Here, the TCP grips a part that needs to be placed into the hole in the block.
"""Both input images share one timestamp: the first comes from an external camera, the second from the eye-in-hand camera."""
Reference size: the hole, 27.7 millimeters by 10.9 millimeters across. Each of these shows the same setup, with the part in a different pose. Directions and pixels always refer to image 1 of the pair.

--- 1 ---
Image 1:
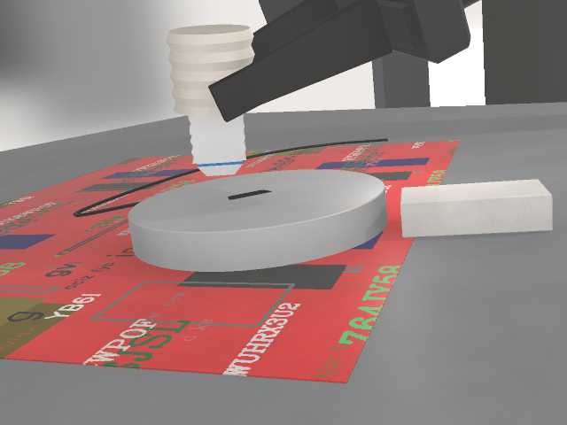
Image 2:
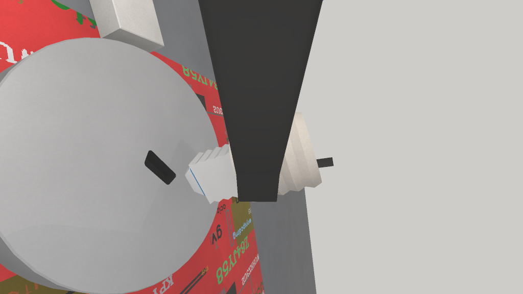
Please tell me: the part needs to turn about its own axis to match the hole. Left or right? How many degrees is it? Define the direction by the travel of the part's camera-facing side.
19.6° right

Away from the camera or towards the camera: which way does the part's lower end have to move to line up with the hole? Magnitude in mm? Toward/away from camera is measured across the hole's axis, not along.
4 mm away

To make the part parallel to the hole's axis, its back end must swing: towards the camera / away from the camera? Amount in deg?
9.4° away

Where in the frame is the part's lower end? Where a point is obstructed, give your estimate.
x=220, y=173

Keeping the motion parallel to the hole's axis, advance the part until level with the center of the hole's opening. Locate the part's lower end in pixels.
x=224, y=198

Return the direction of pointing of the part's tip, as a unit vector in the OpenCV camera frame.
[0.03, 0.92, 0.39]

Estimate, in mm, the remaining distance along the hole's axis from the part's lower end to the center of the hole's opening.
15 mm

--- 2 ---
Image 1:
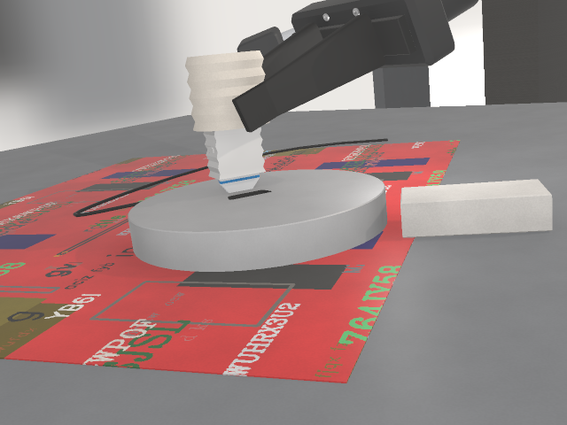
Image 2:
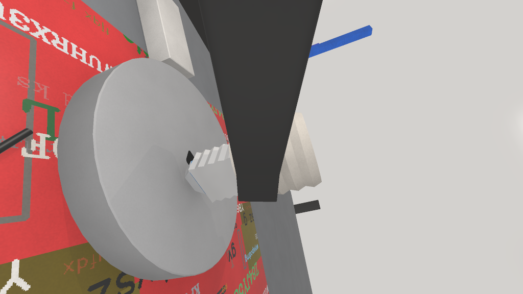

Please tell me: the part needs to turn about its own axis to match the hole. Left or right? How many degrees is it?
2.2° left

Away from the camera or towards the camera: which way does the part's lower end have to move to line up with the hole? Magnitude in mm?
13 mm towards

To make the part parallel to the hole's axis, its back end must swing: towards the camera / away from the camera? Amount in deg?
0.2° towards

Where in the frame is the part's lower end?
x=238, y=190

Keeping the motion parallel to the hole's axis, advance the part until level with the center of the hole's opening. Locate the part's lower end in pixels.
x=239, y=191

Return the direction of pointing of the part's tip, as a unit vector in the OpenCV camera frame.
[0.09, 0.97, 0.23]

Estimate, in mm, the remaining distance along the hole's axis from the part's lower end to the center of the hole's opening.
1 mm
